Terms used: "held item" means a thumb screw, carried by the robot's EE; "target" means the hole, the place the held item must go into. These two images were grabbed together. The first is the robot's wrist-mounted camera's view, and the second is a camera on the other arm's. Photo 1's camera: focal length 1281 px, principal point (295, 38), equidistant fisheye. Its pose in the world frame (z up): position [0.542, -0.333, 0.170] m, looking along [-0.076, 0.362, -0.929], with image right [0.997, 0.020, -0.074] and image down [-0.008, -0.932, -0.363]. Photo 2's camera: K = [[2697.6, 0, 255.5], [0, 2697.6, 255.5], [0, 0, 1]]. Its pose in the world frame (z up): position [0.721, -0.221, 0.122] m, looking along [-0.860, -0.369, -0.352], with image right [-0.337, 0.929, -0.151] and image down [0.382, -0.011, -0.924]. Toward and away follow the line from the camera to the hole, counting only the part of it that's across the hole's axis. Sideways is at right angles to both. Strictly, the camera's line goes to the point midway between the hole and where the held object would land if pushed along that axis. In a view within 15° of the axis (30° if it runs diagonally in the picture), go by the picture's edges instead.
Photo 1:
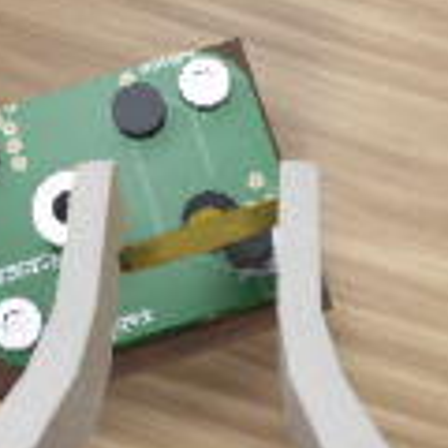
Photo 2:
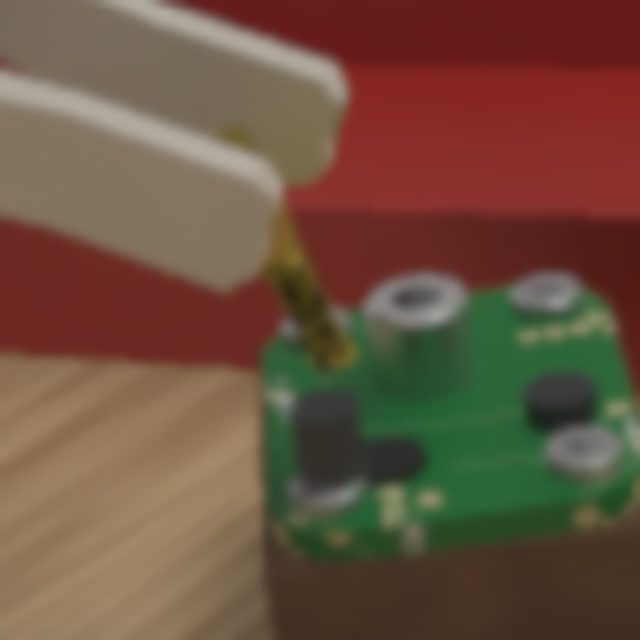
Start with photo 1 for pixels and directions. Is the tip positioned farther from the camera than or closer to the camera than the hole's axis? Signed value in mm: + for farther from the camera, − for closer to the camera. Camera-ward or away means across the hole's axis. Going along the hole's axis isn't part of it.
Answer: -9
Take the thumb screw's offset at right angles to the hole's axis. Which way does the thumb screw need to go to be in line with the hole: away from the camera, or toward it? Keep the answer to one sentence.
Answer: It needs to go away from the camera.
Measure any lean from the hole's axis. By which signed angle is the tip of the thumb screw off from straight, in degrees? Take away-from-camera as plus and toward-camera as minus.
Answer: +17.0°
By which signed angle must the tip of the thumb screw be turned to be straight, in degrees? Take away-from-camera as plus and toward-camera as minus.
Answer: -17.0°
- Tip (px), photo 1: (211, 224)
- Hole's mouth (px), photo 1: (70, 207)
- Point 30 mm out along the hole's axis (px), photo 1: (17, 123)
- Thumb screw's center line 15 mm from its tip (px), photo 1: (200, 235)
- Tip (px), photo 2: (336, 362)
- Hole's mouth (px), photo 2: (415, 297)
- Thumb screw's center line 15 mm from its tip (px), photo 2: (259, 214)
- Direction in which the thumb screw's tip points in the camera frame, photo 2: [0.45, 0.85, 0.28]
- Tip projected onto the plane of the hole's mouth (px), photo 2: (339, 385)
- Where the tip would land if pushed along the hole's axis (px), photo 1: (212, 229)
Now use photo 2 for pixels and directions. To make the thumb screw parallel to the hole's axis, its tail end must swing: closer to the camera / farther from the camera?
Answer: Closer
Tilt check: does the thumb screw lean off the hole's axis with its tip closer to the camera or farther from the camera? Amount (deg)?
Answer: 6.9° closer
